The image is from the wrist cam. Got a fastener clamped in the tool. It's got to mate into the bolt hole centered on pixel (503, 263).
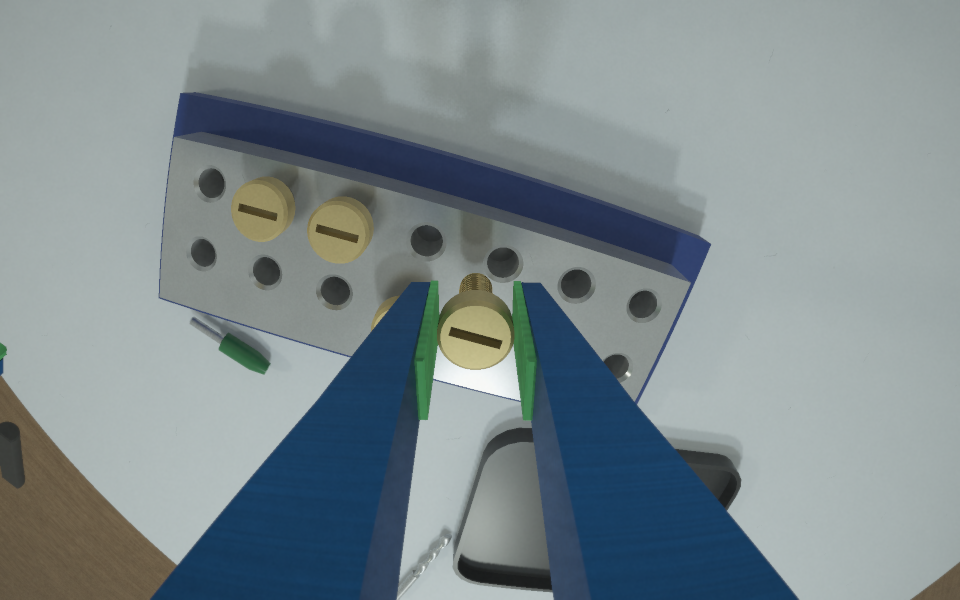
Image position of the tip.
(475, 287)
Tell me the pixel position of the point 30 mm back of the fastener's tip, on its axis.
(475, 330)
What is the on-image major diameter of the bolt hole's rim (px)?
32 px
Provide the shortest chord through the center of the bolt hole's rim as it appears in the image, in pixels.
30 px
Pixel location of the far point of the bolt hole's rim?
(504, 279)
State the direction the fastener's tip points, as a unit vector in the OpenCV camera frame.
[-0.01, -0.38, 0.93]
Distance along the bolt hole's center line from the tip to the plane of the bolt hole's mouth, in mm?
10.8 mm
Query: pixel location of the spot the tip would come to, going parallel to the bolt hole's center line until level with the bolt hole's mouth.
(475, 275)
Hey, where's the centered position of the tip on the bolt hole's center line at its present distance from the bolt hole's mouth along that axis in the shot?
(504, 275)
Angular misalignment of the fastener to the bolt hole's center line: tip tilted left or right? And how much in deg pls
0°
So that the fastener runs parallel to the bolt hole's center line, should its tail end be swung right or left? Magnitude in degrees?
0°
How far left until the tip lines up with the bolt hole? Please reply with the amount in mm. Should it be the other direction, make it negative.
-9.0
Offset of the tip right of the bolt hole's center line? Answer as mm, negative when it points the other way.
-9.0
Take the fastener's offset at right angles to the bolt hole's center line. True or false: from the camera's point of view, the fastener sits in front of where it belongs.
False
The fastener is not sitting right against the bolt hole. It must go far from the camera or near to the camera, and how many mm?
Near to the camera, by 3.2 mm.
